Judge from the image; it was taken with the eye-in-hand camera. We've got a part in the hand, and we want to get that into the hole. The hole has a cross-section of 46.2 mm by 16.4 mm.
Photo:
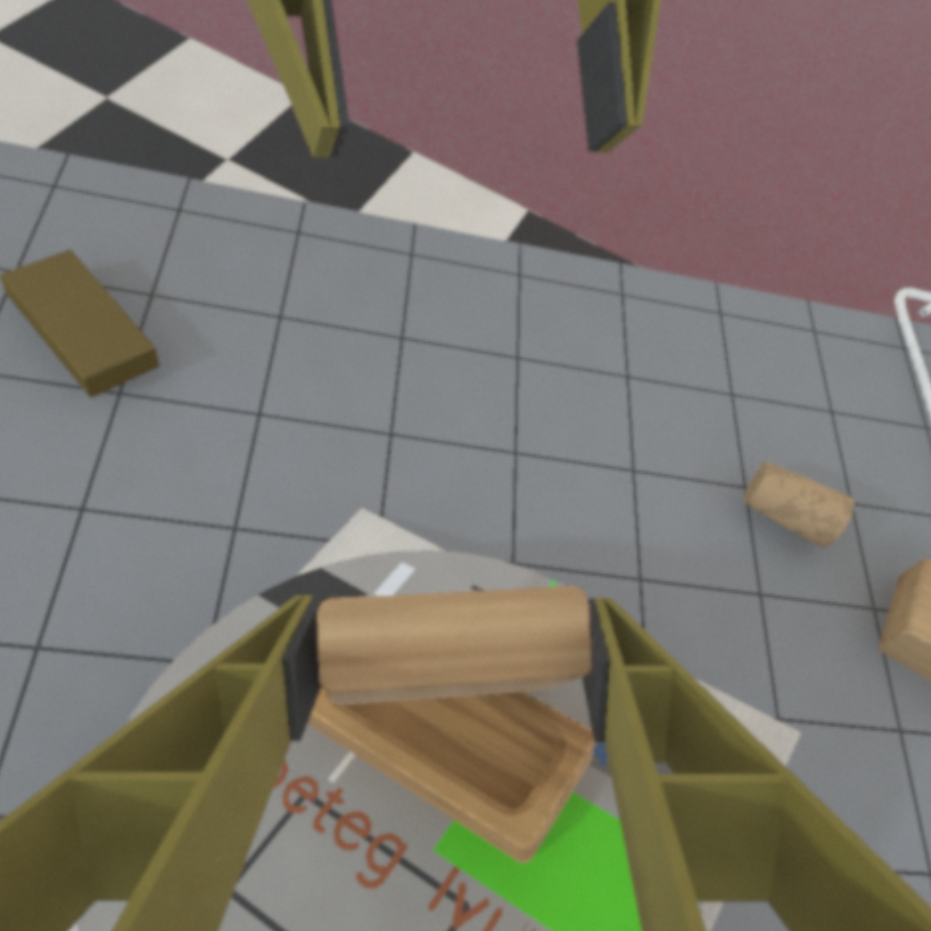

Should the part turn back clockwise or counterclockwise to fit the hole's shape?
clockwise
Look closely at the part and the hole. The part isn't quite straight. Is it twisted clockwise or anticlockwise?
anticlockwise
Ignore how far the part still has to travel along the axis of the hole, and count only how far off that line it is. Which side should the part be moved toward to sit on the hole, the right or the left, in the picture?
left
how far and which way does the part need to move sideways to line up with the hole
2 mm left
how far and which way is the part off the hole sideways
2 mm right
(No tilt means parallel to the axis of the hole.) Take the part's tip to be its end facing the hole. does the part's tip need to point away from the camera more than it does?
no
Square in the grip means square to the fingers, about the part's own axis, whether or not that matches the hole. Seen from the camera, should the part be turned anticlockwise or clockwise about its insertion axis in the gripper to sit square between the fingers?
Clockwise
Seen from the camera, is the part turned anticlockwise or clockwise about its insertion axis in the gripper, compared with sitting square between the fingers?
Anticlockwise
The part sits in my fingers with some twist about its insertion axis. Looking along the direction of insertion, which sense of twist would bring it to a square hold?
Clockwise
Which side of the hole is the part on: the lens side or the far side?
the far side
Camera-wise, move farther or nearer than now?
Nearer
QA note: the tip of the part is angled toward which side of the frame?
Left
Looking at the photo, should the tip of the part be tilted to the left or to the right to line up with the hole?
To the right.
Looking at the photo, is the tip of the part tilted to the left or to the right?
To the left.
